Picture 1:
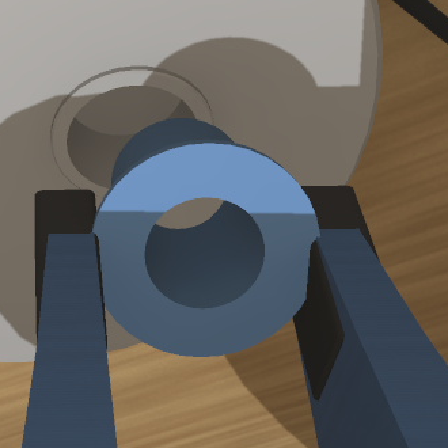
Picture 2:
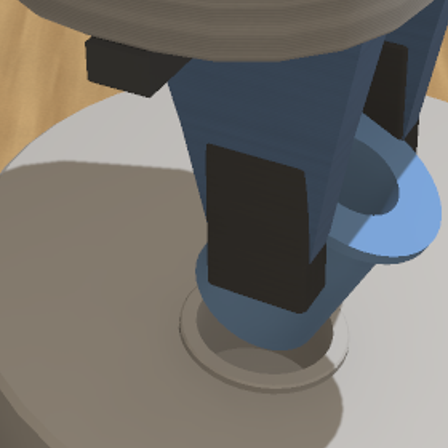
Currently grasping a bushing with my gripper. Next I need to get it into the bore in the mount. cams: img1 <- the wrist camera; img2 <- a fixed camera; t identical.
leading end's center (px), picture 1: (179, 184)
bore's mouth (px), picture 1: (132, 140)
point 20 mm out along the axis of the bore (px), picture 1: (144, 213)
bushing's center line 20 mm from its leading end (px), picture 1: (193, 224)
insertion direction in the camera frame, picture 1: [-0.02, -0.63, 0.78]
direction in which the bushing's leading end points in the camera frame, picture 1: [0.04, -0.28, 0.96]
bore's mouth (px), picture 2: (264, 324)
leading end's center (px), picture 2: (257, 290)
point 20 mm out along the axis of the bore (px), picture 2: (277, 237)
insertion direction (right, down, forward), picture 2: [-0.05, 0.83, 0.55]
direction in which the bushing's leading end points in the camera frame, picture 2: [-0.40, 0.67, 0.63]
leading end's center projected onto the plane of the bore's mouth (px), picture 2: (250, 347)
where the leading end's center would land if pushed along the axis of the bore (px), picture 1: (169, 138)

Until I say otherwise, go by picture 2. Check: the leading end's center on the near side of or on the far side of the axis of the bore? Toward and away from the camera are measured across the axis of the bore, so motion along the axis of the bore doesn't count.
near side

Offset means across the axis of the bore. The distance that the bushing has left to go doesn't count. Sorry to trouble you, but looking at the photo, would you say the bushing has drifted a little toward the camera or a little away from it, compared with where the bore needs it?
toward

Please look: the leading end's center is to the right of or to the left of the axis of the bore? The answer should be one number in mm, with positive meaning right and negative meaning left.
-2

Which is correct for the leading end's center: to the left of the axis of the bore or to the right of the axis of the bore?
left

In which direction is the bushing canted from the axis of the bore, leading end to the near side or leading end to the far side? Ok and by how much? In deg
5 degrees to the far side

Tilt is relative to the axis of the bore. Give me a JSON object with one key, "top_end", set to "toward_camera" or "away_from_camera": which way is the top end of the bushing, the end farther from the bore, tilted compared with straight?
{"top_end": "toward_camera"}

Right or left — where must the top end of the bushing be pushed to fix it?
It must be pushed to the left.

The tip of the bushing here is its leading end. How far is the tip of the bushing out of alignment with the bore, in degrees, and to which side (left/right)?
22 degrees, left
